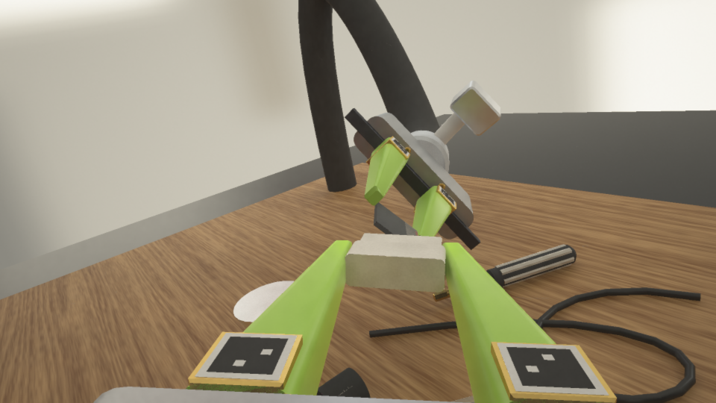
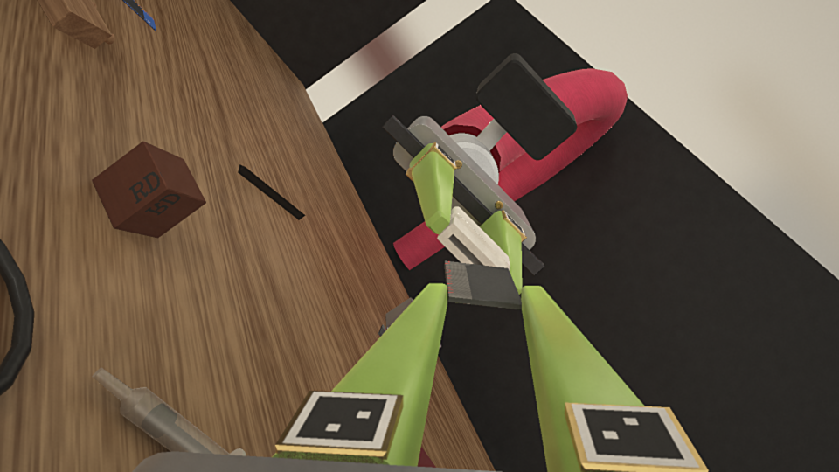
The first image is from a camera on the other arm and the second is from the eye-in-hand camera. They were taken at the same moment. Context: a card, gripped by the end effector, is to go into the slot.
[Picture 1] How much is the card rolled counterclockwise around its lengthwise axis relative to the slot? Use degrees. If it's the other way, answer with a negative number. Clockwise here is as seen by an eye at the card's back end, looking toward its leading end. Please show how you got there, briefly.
Across its leading end, its midline runs from [374, 223] to [421, 257]
Matched to the slot, that would run from [368, 240] to [427, 240]
So it's rolled about 37° counterclockwise
Final answer: 37
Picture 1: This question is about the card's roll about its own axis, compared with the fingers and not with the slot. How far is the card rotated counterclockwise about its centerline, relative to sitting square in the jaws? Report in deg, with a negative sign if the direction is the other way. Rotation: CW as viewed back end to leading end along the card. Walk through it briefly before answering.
Across its leading end, its midline runs from [374, 223] to [421, 257]
Square in the fingers, that would run from [377, 220] to [418, 260]
So it's rolled about 8° clockwise
Final answer: -8
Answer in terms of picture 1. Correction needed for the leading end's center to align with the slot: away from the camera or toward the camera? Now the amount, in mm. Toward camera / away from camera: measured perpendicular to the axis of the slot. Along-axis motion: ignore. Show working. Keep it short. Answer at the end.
Picture 1: leading end at [398, 240], slot at [402, 245]
Picture 2: leading end at [476, 266], slot at [472, 258]
Let g be the gap along the axis, d the offset away from picture 1's camera, and s the offset to the right in picture 1
s ≈ -2.1 mm
In picture 1 it looks 1.6 mm out along the axis: 0.34 g - 0.94 d - 0.02 s = 1.6
In picture 2 it looks 3.1 mm out along the axis: 0.27 g + 0.87 d - 0.4 s = 3.1
Solving: g = 6.3 mm, d = 0.6 mm
Final answer: toward, 0.6 mm
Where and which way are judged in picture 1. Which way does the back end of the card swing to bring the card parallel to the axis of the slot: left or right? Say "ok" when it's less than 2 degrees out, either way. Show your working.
Leading end at [398, 240]
30 mm back along its center line: [396, 218]
If it were straight, that would be at [404, 220]
The difference has a component of 8.7 px left
At about 2.12 px/mm, that's 8.7 / 2.12 = 4.1 mm
Its back end leans asin(4.1 / 30) = 8° that way, so its leading end points right
Final answer: right
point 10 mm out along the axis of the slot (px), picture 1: [404, 237]
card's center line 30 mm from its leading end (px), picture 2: [484, 300]
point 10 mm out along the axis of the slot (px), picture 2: [471, 265]
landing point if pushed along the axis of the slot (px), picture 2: [476, 262]
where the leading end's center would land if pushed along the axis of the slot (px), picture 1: [396, 245]
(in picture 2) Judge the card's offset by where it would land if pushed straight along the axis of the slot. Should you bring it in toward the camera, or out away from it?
In toward the camera
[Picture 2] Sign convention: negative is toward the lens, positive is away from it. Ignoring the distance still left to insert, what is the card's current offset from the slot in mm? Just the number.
1.4
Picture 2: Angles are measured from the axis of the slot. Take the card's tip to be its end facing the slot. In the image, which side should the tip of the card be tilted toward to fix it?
Right
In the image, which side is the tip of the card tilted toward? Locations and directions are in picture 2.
Left
